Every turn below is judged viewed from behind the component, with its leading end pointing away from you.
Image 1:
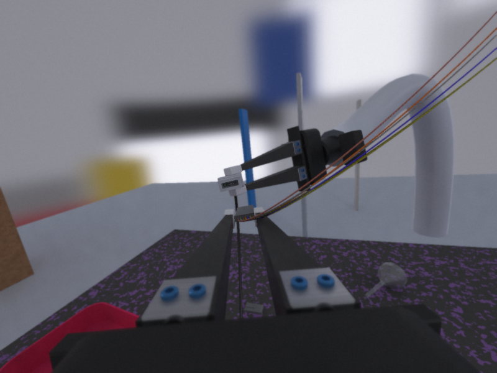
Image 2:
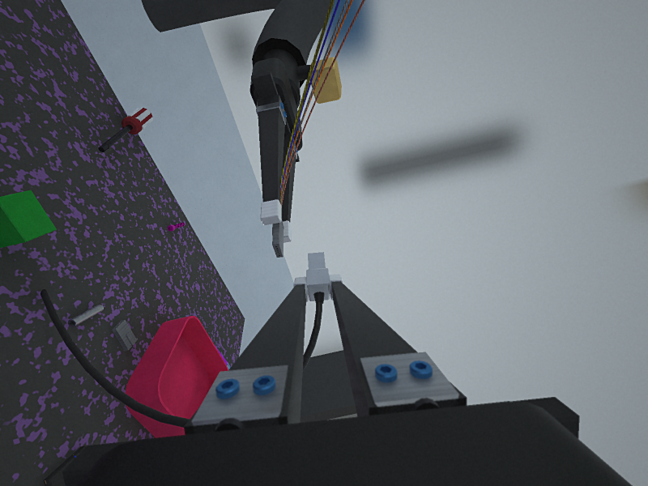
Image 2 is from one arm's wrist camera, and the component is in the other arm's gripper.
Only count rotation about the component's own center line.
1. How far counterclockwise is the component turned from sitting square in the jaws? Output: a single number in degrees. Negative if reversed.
8
